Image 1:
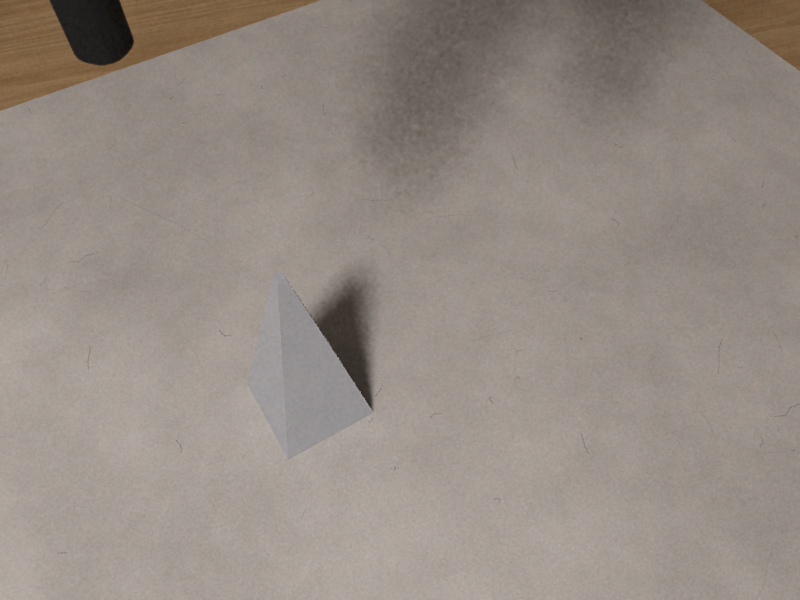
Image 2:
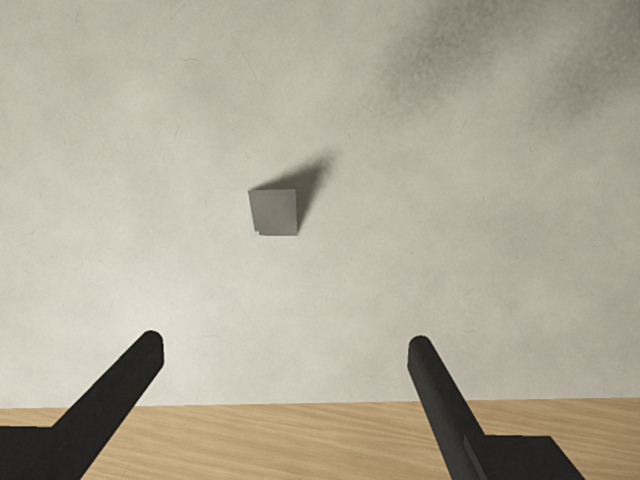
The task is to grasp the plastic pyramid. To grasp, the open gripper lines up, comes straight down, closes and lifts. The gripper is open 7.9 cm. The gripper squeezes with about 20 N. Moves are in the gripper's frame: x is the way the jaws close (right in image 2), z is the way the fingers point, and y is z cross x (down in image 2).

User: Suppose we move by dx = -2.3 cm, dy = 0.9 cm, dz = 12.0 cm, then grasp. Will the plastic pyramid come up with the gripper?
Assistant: No.

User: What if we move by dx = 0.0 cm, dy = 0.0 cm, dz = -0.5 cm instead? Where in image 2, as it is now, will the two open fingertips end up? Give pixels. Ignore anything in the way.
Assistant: (159, 357) and (410, 361)

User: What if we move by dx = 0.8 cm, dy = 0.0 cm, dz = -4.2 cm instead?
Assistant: (136, 433) and (479, 439)

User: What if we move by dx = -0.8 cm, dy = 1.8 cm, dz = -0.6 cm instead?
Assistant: (137, 409) and (383, 414)

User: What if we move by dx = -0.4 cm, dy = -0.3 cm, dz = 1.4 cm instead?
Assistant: (167, 324) and (388, 328)

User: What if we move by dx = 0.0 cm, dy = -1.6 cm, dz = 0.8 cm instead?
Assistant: (171, 295) and (405, 300)

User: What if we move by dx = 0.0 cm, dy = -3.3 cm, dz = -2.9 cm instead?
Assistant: (116, 279) and (437, 285)

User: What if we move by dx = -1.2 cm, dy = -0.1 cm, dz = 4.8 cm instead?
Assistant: (176, 297) and (357, 301)

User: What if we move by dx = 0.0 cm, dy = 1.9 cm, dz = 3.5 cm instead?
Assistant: (197, 353) and (387, 357)
